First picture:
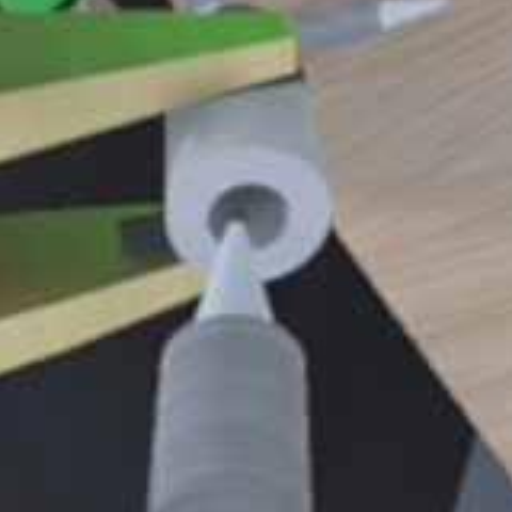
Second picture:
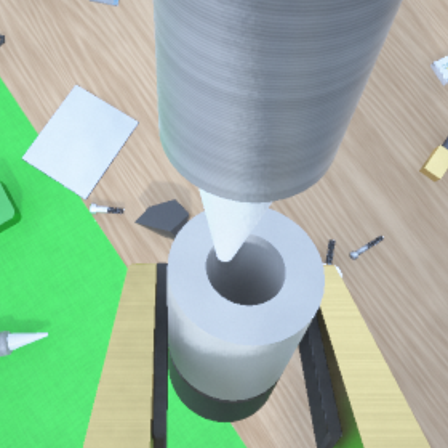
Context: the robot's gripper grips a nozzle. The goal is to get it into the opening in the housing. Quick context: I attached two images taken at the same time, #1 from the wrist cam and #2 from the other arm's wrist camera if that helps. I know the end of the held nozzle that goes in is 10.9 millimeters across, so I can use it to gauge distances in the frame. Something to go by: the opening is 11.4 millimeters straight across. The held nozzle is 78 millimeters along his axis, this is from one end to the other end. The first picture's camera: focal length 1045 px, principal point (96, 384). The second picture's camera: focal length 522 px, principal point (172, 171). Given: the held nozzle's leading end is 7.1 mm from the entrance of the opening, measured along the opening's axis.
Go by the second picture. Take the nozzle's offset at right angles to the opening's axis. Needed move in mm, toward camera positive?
-3 mm
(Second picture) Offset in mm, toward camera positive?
3 mm
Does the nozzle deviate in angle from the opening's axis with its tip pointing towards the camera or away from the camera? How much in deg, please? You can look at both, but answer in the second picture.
Away, 3.9 deg
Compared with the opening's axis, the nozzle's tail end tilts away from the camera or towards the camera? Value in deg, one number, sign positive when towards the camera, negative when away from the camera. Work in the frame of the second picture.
3.9
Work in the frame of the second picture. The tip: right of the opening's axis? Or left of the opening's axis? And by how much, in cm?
Left, 0.3 cm
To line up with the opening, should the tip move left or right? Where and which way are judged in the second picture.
Right
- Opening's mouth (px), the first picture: (248, 218)
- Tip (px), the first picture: (236, 229)
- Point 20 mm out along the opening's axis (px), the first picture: (258, 314)
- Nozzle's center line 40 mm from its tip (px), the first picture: (230, 460)
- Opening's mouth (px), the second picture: (245, 267)
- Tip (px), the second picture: (225, 253)
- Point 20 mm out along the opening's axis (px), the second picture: (266, 183)
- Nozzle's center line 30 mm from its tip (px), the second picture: (253, 95)
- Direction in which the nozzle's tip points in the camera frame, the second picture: [0.01, 0.56, 0.83]
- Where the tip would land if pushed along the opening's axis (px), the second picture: (220, 278)
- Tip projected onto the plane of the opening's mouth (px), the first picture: (233, 197)
